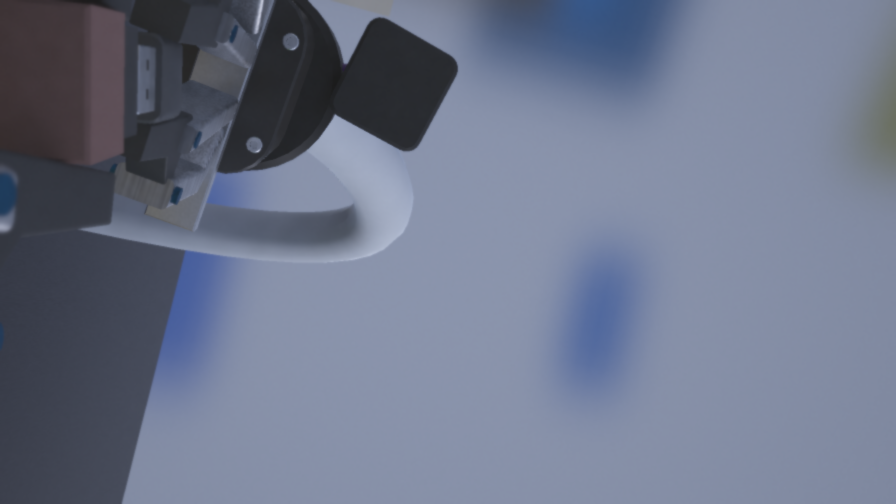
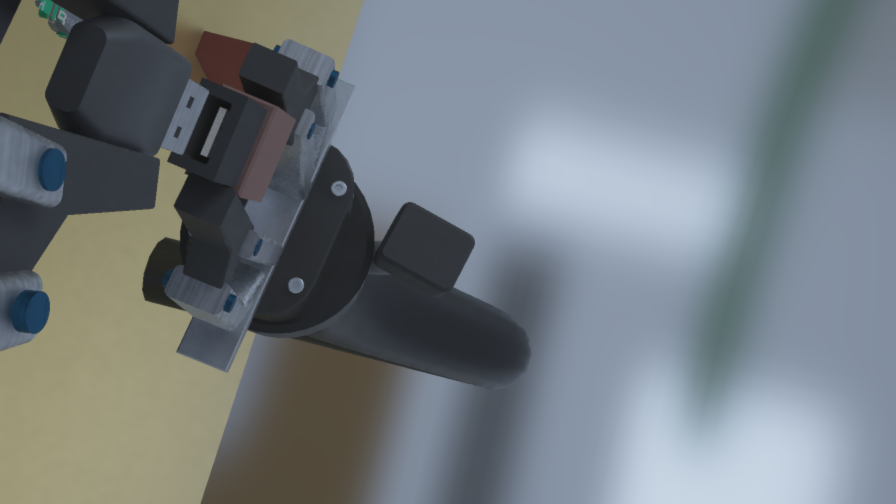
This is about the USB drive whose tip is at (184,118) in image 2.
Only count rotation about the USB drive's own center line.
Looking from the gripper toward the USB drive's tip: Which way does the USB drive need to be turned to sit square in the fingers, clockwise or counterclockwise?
Counterclockwise
